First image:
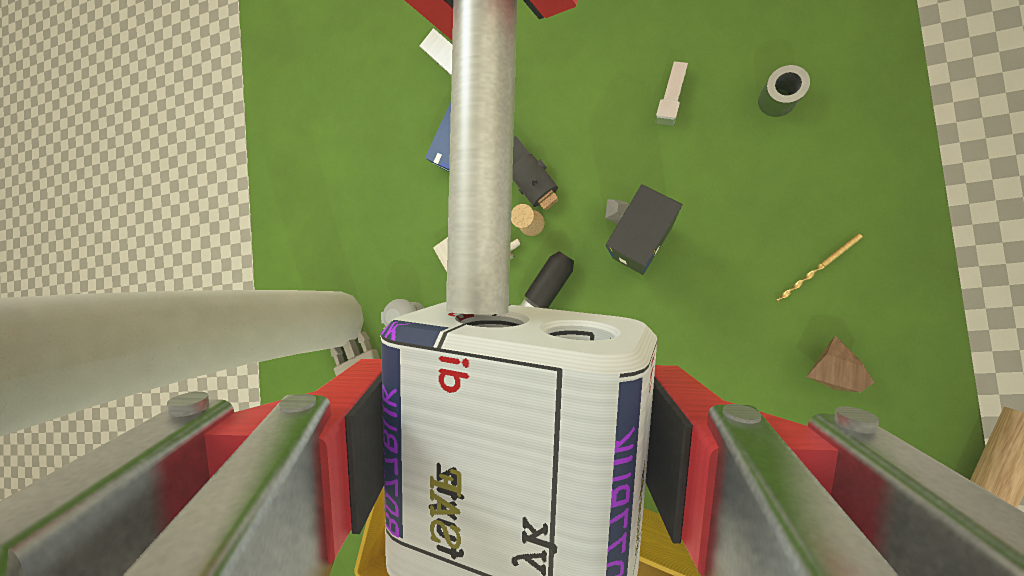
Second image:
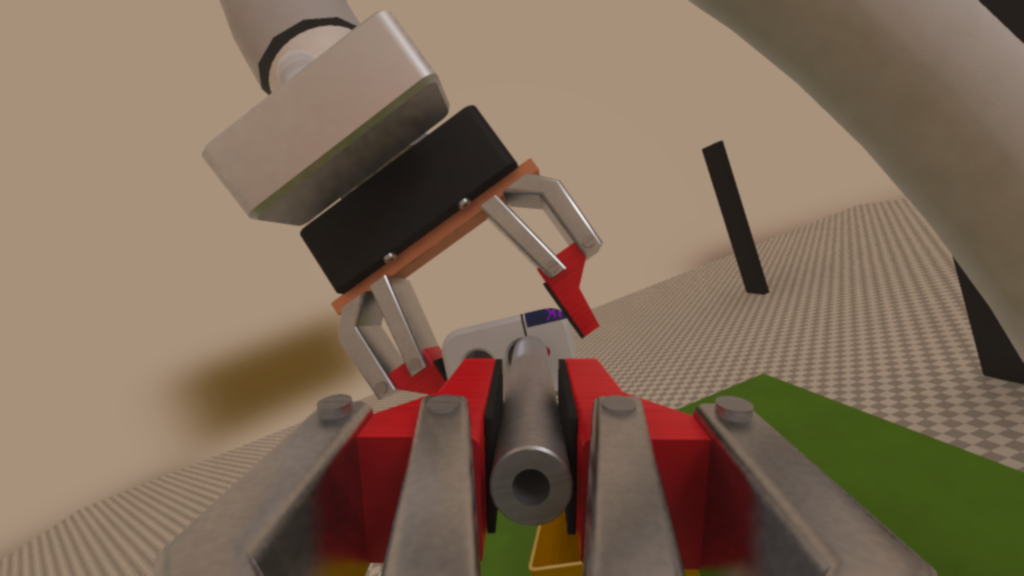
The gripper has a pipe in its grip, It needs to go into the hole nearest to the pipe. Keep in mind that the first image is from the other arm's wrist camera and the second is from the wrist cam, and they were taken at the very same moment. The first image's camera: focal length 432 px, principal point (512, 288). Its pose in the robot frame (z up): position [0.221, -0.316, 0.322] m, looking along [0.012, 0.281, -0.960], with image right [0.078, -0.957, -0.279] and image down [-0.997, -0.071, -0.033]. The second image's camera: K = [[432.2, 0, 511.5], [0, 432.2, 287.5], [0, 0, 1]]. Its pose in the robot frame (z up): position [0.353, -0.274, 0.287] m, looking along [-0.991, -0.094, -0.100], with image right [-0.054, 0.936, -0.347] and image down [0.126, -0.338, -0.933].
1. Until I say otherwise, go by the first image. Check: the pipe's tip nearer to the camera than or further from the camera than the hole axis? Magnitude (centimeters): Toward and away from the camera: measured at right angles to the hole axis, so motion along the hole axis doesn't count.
Nearer, 0.01 cm
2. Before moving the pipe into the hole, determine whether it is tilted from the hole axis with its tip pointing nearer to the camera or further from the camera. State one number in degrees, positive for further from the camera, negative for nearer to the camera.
-7
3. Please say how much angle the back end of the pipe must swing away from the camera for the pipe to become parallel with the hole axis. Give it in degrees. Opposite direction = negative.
-7
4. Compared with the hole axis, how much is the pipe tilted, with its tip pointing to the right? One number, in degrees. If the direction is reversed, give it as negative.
-1
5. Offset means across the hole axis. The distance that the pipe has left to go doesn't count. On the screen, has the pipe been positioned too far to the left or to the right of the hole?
It has been positioned too far to the left.
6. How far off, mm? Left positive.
2.6 mm
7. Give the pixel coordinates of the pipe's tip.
(477, 311)
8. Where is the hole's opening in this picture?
(492, 318)
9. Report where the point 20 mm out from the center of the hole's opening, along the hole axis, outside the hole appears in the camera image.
(494, 202)
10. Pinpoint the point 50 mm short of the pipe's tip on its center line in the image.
(485, 19)
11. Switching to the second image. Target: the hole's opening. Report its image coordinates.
(524, 357)
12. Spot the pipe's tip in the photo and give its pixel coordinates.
(530, 352)
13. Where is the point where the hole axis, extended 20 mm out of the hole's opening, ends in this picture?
(518, 365)
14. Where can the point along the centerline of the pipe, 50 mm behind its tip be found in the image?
(530, 403)
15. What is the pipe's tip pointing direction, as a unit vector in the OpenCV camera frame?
[0.04, -0.06, 1.00]
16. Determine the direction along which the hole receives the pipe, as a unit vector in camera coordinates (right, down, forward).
[0.12, 0.04, 0.99]
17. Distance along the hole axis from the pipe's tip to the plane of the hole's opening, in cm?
0.12 cm
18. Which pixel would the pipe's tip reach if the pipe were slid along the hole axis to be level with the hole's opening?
(530, 352)
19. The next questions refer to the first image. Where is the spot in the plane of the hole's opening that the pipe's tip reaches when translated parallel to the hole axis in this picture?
(477, 318)
